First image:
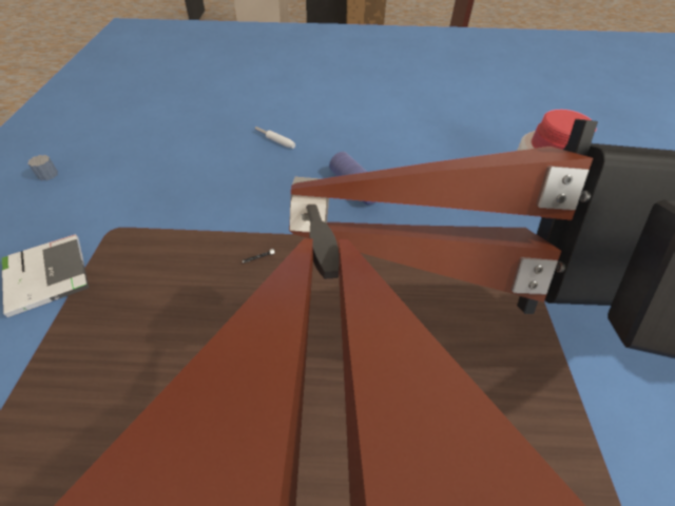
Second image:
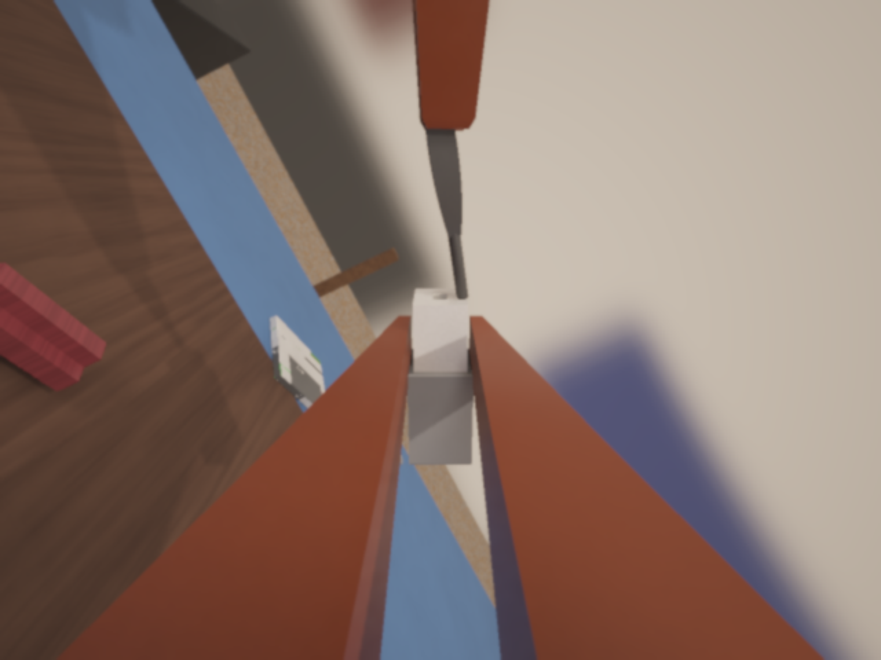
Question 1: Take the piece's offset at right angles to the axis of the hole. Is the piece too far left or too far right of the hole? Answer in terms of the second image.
right
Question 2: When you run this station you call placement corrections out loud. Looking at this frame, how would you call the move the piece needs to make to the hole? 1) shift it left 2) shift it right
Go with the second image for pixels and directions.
1
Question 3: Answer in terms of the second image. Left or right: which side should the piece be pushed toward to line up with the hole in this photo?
left
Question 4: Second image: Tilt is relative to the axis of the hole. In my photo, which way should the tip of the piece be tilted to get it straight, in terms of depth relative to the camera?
Toward the camera
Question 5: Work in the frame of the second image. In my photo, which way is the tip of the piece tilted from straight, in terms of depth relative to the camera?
Away from the camera
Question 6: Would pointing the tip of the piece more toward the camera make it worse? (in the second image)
No
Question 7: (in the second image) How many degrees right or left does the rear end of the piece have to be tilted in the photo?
8.0° right.
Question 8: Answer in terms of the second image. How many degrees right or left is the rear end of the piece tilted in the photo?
8.0° left.
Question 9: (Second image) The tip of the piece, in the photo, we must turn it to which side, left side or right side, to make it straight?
left
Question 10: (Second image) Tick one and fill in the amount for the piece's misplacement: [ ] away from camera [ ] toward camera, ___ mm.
Toward camera, 1 mm
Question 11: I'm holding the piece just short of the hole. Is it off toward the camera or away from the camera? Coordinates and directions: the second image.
It's off toward the camera.
